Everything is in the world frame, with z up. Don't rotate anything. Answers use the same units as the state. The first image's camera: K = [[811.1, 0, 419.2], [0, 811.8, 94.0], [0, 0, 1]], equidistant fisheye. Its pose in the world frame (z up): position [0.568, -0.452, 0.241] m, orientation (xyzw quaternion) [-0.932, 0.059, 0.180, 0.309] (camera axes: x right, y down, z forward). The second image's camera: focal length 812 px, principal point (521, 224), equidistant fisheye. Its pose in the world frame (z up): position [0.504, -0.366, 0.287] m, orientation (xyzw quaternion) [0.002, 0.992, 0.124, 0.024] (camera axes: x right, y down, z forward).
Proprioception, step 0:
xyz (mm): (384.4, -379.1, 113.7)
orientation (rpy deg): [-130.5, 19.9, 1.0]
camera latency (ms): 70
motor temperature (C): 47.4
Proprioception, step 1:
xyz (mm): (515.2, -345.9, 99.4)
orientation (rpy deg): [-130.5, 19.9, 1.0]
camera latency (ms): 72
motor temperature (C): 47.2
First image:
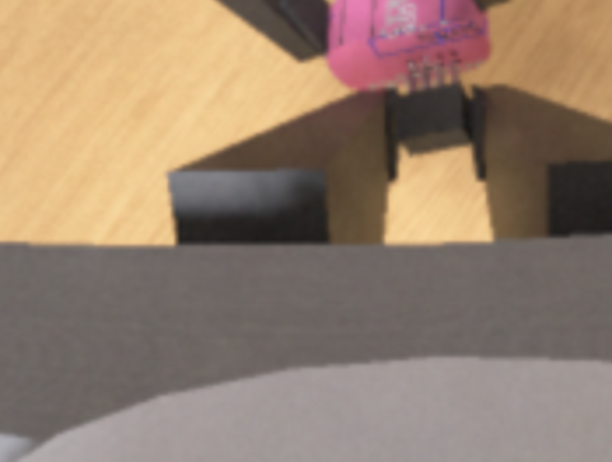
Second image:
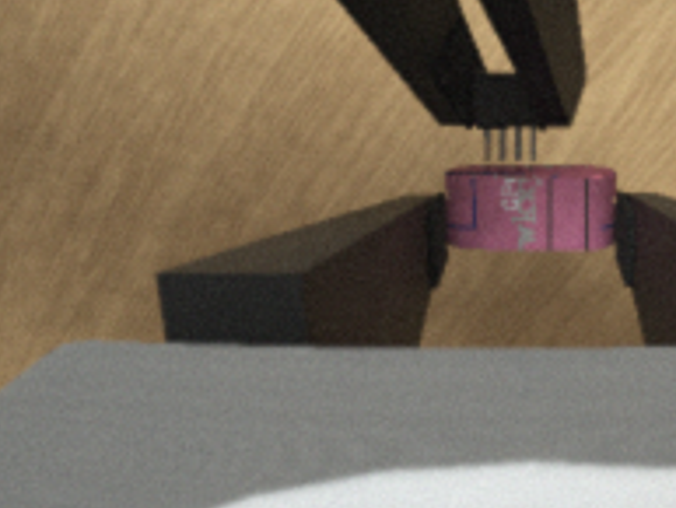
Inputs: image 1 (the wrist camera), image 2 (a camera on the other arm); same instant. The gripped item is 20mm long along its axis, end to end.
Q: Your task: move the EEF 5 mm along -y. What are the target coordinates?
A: (515.2, -350.9, 99.4)
